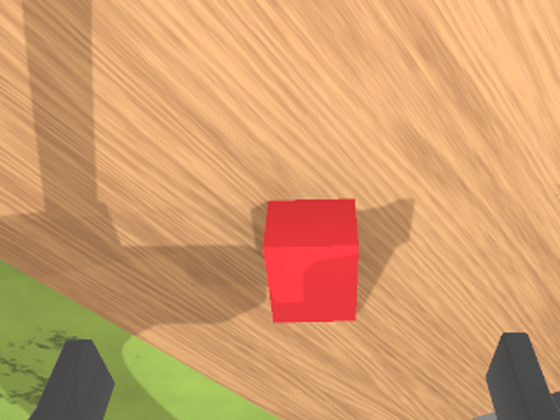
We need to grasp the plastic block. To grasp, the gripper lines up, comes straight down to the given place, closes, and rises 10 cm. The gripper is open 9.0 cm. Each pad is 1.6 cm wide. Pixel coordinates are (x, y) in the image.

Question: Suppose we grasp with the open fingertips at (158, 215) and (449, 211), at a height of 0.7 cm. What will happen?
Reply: It's held firmly, and lifts cleanly.
